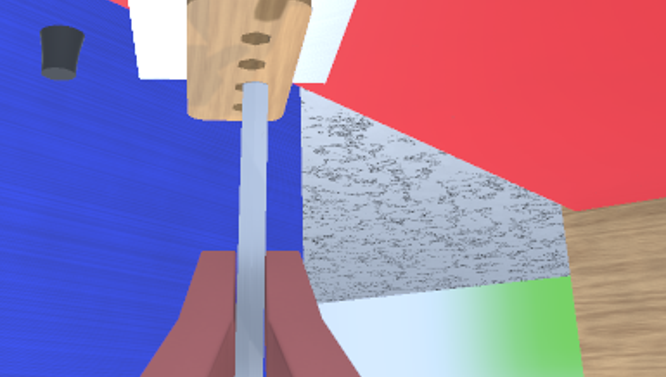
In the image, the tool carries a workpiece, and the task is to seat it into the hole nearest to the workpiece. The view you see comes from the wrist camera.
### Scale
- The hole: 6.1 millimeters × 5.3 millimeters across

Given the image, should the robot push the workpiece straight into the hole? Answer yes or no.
No. Turn the workpiece 3 degrees clockwise, as seen from its rear end. Then slide it straight in.

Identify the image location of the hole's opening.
(255, 38)

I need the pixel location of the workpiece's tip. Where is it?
(255, 85)

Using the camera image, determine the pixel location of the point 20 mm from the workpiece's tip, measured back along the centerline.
(253, 193)

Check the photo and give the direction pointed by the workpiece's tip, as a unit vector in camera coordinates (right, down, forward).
[0.02, -0.92, 0.39]

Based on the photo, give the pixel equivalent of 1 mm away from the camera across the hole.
2.3

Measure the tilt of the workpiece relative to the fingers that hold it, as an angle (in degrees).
56

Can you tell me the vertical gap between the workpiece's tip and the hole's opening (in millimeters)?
9.2

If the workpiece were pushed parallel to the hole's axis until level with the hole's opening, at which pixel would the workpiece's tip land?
(255, 38)
